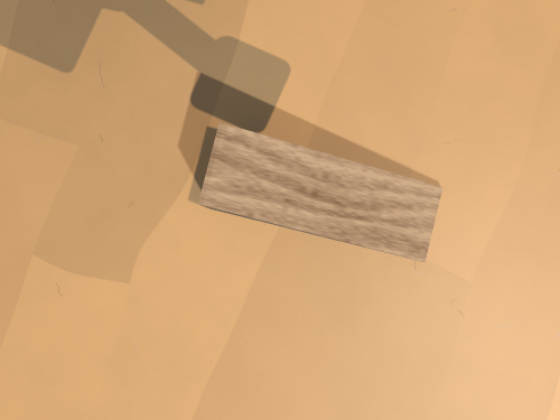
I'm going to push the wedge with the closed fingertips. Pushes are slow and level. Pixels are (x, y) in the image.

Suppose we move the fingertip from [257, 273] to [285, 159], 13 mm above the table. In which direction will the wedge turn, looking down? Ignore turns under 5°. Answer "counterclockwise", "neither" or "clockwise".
clockwise

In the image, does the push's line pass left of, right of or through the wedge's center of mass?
Left of it

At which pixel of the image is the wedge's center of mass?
[296, 189]

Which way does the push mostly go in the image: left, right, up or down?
up
